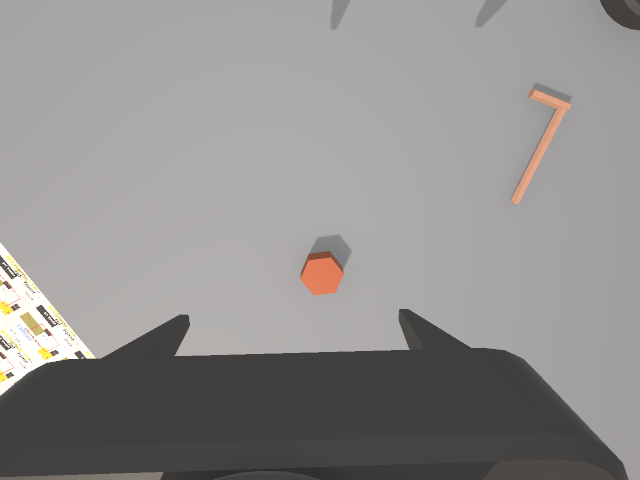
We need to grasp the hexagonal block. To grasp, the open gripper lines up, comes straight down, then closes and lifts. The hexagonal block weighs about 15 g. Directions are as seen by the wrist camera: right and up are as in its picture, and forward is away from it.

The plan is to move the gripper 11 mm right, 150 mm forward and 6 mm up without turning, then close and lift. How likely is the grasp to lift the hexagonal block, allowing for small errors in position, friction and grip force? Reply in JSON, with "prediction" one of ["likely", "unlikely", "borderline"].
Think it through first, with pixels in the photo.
Open fingertips: [267, 273] and [371, 270]
Their height above the table: 9 mm
Way in: clear.
The fingers overlap it by 8 mm from their tips.
Width at the pads: 37 mm
Once gripped, the pads press on it head-on.
Weight: about 15 g
Center of mass: [321, 272], 1 mm horizontally from the middle of where it's gripped
The pads can hold that.
Answer: {"prediction": "likely"}
